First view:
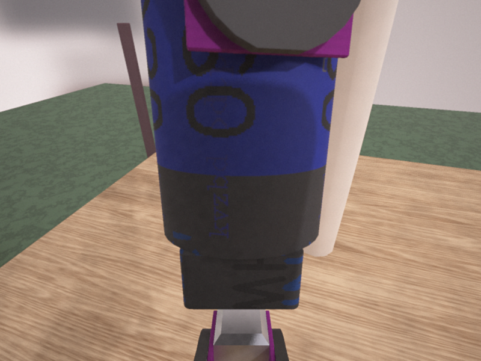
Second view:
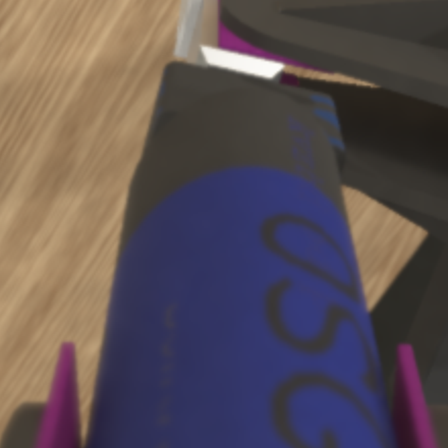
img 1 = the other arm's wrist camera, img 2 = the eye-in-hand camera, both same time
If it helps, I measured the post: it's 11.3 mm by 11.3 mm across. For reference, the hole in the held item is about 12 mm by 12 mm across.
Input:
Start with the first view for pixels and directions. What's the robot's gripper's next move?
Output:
It's lined up and straight, so push it straight on.
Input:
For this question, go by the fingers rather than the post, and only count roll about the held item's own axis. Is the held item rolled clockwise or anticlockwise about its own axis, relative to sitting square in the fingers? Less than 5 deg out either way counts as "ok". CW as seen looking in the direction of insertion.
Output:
clockwise
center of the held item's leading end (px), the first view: (241, 272)
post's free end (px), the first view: (241, 316)
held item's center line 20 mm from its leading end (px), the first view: (241, 180)
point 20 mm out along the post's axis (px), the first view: (241, 236)
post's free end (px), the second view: (231, 98)
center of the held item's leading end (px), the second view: (230, 149)
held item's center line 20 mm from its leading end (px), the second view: (231, 270)
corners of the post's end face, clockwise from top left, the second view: (208, 63), (271, 77), (254, 131), (192, 118)
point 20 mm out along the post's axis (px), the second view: (231, 194)
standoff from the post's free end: 11.5 mm
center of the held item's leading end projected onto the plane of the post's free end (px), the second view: (230, 97)
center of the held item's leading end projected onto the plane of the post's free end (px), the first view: (241, 316)
